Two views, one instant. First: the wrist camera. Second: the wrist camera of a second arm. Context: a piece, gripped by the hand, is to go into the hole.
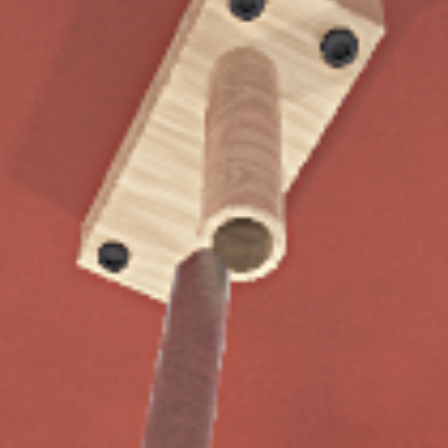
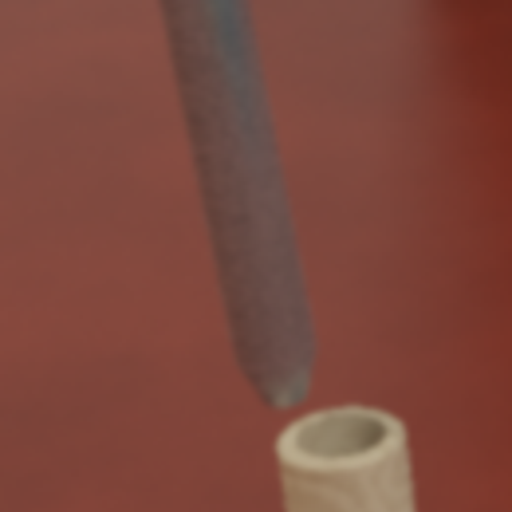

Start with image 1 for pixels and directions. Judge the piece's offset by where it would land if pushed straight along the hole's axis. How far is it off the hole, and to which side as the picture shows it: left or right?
5.1 mm to the left

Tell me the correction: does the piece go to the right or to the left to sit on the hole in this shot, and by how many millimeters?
To the right, 5.1 millimeters

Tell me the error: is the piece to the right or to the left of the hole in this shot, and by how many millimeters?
To the left, 5.1 millimeters

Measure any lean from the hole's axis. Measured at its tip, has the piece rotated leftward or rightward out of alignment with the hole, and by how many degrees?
Rightward, 4°

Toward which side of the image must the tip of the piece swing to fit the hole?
Left
